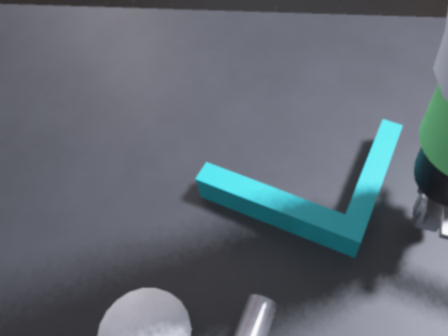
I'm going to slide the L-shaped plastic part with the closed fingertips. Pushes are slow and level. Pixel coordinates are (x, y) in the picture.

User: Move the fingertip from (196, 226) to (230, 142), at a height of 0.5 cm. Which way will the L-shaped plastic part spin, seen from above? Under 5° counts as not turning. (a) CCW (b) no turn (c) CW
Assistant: c
